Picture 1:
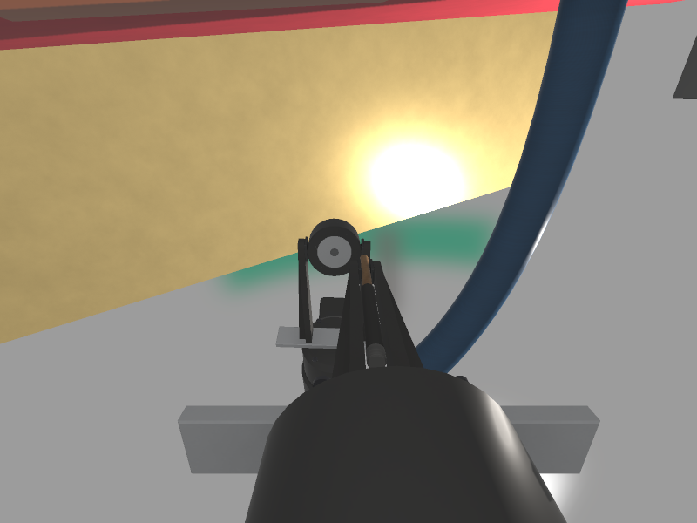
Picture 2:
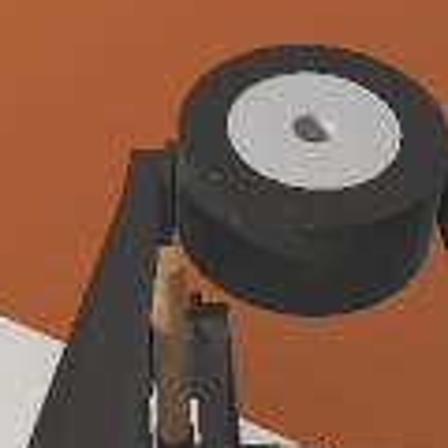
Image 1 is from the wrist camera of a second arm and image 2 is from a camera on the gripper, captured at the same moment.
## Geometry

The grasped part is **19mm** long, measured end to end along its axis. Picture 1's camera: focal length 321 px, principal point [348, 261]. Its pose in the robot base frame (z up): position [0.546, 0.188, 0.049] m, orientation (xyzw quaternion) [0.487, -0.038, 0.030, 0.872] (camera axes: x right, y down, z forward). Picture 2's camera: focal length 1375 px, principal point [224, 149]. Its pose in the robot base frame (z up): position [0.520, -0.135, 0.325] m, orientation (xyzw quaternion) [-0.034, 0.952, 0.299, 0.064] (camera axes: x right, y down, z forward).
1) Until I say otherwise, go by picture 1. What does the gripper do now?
Swing the grasped part's tail end 2° right and 2° farther from the camera, pivoting on its leading end. Shift the grasped part 20.5 mm right and 1.7 mm farther from the camera. Then push it straight on.
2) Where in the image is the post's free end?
[363, 258]
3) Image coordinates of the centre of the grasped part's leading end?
[334, 252]
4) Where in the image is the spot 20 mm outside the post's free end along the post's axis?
[362, 248]
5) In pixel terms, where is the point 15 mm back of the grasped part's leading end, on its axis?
[334, 244]
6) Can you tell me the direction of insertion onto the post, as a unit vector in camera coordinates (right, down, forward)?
[0.00, 0.37, -0.93]
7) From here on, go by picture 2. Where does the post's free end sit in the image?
[166, 259]
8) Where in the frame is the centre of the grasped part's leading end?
[302, 222]
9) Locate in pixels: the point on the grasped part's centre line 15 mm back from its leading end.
[311, 148]
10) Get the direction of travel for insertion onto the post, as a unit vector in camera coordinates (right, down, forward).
[0.00, 0.71, 0.70]
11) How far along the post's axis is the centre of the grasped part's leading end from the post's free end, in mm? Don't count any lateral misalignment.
7.8 mm
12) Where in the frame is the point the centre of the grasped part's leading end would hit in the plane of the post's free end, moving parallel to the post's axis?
[300, 256]
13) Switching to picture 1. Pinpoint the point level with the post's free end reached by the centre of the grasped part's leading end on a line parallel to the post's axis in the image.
[334, 256]
